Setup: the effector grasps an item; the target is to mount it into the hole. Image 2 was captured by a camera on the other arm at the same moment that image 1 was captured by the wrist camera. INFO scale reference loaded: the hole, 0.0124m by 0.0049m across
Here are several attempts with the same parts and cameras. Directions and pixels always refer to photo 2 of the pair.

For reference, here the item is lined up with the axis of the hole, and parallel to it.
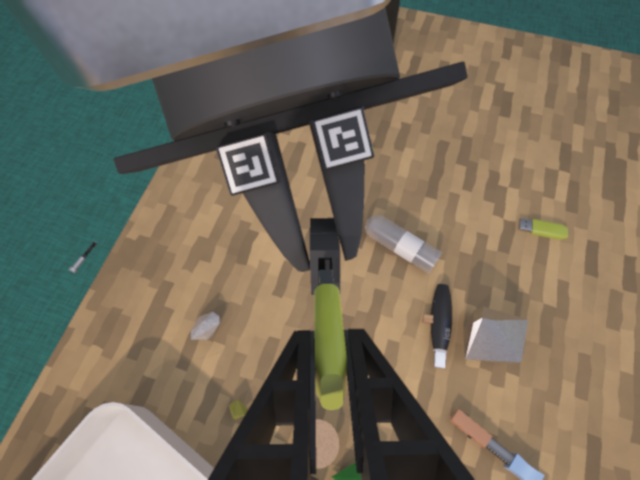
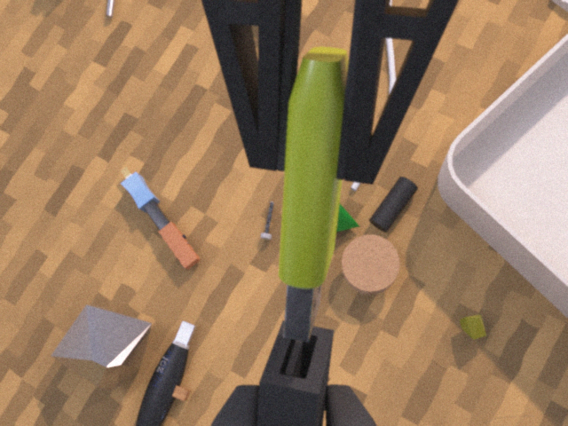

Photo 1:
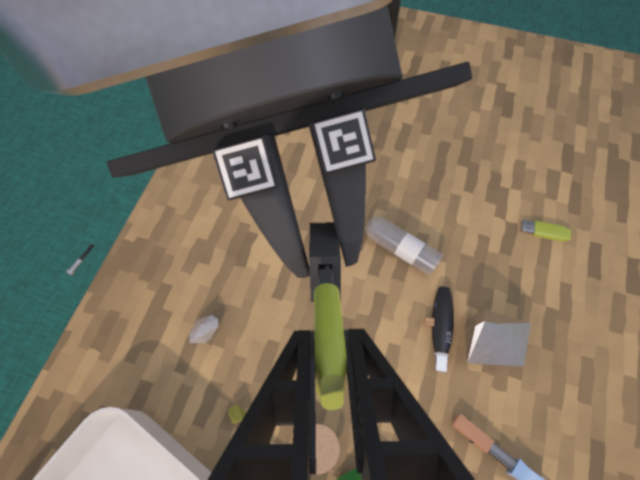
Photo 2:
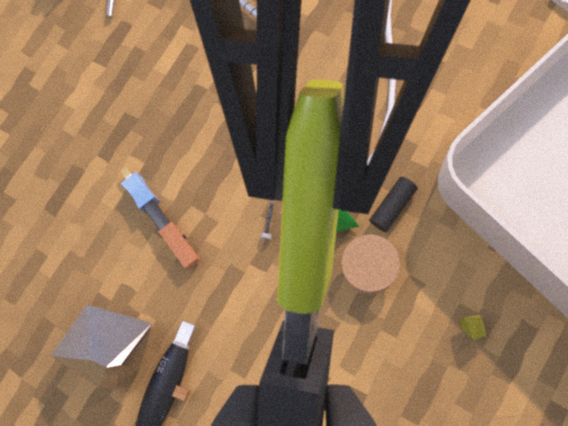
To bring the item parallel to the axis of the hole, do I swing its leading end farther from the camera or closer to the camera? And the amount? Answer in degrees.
0 degrees

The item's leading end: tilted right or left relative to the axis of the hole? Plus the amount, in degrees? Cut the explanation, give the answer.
0 degrees

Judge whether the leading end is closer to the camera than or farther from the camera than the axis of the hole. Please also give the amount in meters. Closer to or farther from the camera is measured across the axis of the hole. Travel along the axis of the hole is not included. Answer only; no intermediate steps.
0.0002 m farther
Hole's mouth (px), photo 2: x=299, y=354

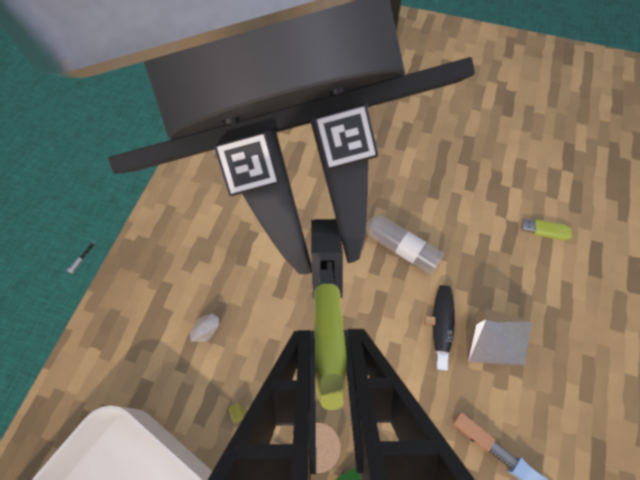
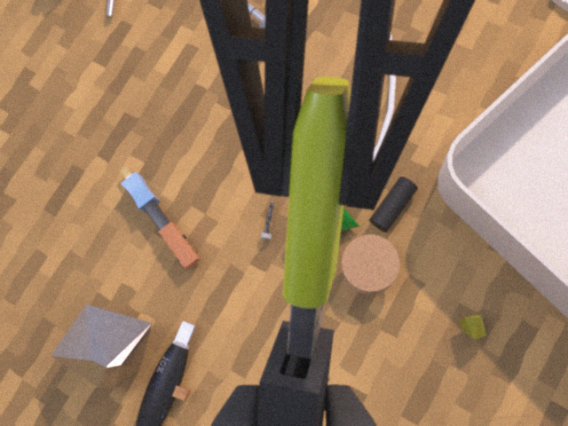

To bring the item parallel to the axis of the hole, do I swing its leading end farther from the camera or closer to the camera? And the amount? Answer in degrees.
0 degrees

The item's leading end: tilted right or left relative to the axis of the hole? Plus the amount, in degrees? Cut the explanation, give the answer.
0 degrees

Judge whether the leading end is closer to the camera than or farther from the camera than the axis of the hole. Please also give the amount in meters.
0.0015 m farther
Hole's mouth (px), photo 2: x=299, y=354

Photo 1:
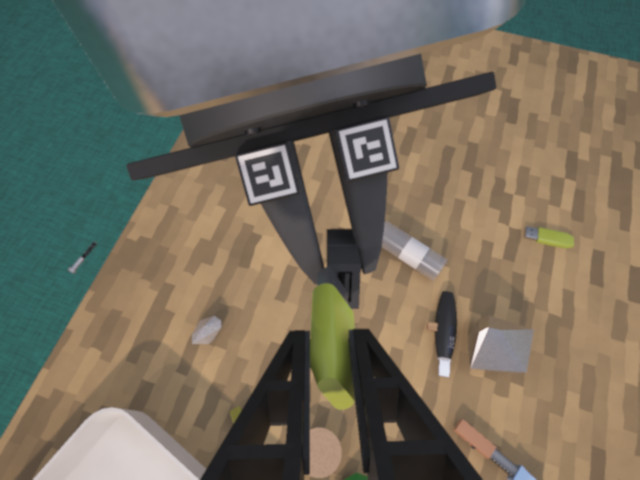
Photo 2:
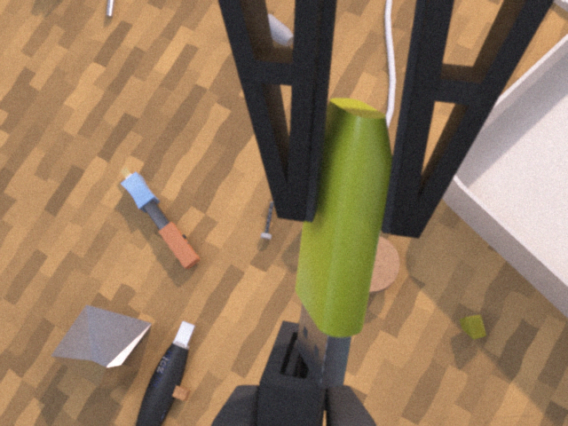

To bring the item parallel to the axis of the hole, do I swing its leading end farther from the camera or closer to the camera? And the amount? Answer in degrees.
2 degrees farther

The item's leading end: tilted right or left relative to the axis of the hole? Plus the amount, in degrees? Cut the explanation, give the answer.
2 degrees left

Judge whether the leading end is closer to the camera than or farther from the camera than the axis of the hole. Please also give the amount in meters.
0.0035 m closer
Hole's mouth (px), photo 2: x=299, y=354

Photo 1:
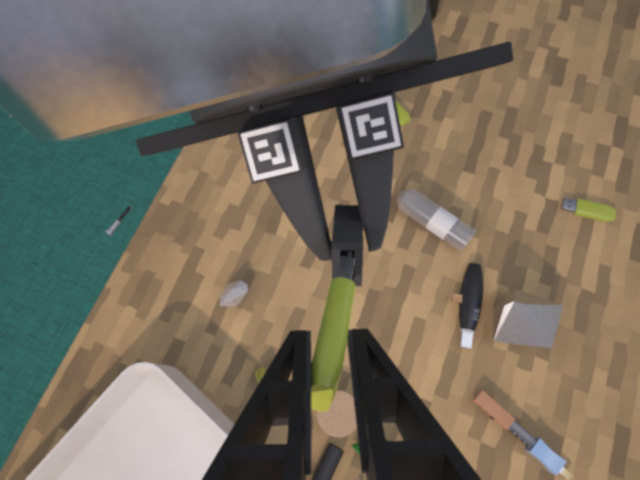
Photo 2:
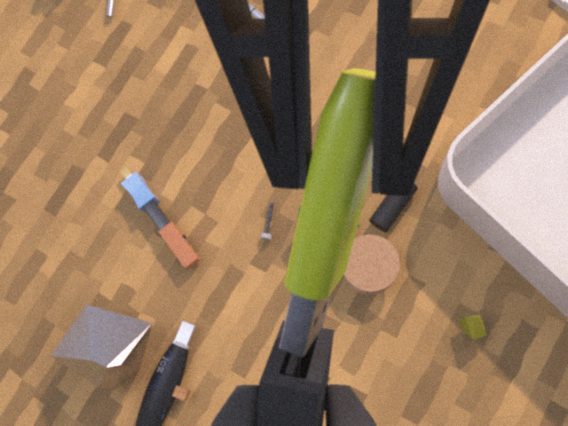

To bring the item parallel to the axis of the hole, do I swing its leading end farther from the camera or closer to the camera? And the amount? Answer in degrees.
5 degrees farther

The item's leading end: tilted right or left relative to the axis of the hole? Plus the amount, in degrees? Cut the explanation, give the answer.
7 degrees left

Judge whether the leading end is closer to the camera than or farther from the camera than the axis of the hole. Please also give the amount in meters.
0.0017 m closer
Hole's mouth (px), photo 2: x=299, y=354

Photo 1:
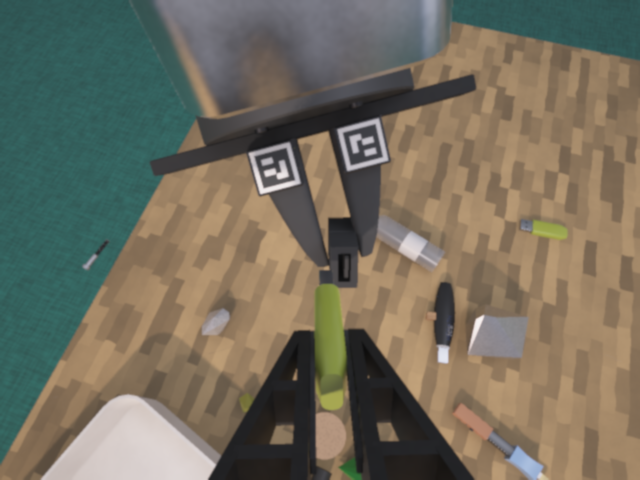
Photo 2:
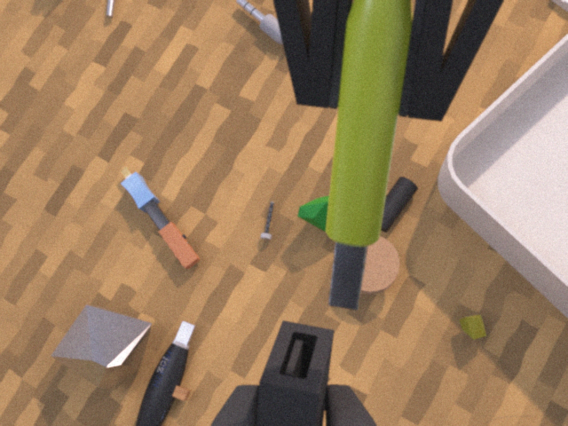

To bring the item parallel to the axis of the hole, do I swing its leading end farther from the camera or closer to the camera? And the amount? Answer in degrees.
0 degrees

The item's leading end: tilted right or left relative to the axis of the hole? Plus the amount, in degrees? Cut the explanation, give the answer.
0 degrees

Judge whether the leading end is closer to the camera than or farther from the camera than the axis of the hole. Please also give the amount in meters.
0.0058 m closer
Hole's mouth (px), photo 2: x=299, y=354
